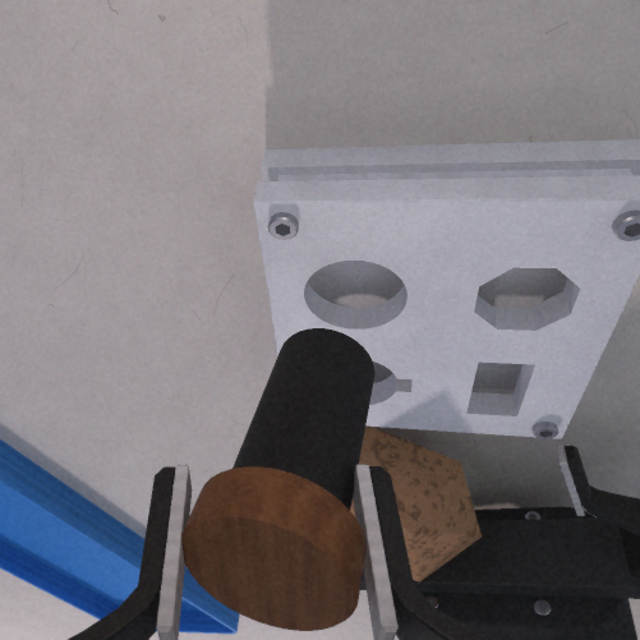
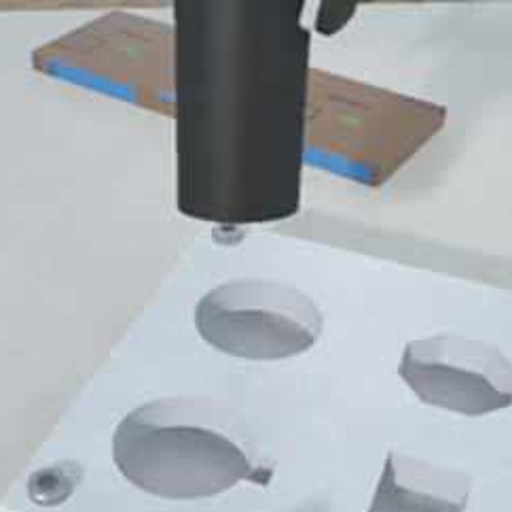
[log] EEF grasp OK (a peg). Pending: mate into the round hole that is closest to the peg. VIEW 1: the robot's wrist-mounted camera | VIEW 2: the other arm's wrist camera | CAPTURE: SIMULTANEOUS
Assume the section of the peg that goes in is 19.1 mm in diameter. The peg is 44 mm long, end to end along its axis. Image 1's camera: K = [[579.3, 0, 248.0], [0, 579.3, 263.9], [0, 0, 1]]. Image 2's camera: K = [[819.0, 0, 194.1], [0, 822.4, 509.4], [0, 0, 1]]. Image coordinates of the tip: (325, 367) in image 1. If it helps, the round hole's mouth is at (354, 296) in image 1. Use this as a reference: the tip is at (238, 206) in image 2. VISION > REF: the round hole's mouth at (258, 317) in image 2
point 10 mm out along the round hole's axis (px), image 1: (353, 332)
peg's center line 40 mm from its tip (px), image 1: (272, 551)
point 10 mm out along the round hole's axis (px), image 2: (263, 267)
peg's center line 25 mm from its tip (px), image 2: (242, 18)
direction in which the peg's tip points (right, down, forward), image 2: [0.00, 0.82, 0.57]
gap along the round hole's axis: 19.4 mm
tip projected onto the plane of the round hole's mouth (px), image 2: (231, 309)
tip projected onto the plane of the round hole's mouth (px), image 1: (330, 295)
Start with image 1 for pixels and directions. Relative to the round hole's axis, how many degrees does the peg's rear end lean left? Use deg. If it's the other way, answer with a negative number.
7.8
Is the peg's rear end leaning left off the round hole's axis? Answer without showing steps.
yes
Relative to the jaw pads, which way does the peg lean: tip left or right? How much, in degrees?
right, 16.8°
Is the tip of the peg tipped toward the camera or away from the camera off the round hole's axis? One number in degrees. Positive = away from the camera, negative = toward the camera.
13.3
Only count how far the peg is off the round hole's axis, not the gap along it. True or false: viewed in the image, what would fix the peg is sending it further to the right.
True
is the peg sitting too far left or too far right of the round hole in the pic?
too far left
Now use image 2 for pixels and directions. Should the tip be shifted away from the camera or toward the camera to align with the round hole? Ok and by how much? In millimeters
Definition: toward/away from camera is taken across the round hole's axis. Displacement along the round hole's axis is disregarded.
toward, 1.9 mm
